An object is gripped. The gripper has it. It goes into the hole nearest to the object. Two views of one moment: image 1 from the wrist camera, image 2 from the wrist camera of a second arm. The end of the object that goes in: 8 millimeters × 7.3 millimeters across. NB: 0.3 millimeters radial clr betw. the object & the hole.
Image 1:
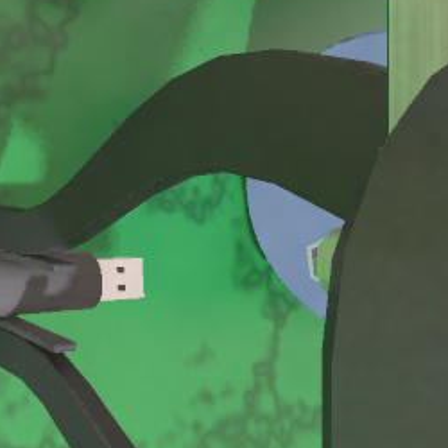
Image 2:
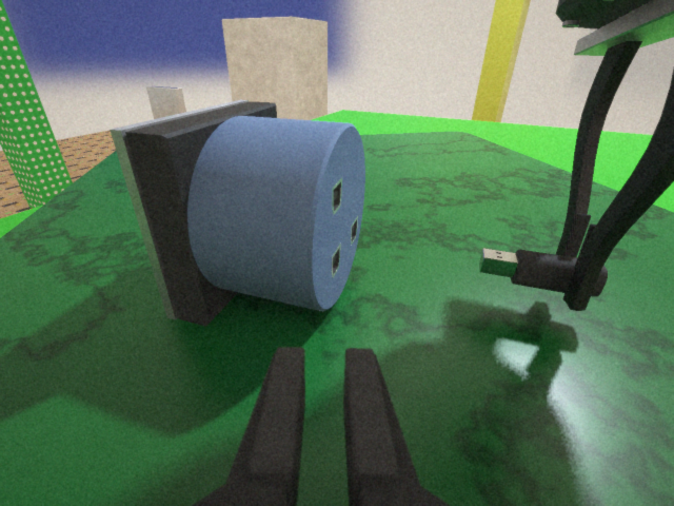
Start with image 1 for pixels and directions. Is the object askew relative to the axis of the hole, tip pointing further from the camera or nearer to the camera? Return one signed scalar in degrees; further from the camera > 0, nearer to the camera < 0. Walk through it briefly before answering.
Tip at (132, 276)
20 mm back along its center line: (49, 281)
If it were straight, that would be at (49, 282)
The difference has a component of 0.2 px nearer to the camera
At about 2.71 px/mm, that's 0.2 / 2.71 = 0.1 mm
Its tail end leans asin(0.1 / 20) = 0° that way
So: 0
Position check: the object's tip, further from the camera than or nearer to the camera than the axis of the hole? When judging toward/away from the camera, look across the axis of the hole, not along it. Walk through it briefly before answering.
Image 1: tip at (132, 276), hole at (328, 262)
Image 2: tip at (481, 260), hole at (354, 231)
Let g be the gap along the axis, d the offset away from image 1's camera, and s the offset downward in image 1
s ≈ -0.3 mm
In image 1 it looks 35.2 mm out along the axis: 0.61 g + 0.79 d = 35.2
In image 2 it looks 51.2 mm out along the axis: 0.98 g + 0.11 d + 0.18 s = 51.2
Solving: g = 51.8 mm, d = 4.6 mm
So: further
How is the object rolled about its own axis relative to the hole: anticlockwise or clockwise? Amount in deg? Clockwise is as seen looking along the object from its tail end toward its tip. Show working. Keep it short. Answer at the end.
Across its tip, its midline runs from (131, 256) to (133, 295)
Matched to the hole, that would run from (130, 256) to (133, 295)
So it's rolled about 2° clockwise
So: clockwise, 2 degrees
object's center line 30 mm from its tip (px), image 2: (568, 275)
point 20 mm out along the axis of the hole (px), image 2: (401, 238)
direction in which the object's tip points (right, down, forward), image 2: [-0.94, -0.17, 0.28]
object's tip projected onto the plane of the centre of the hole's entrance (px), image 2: (353, 240)
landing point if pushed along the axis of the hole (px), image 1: (310, 262)
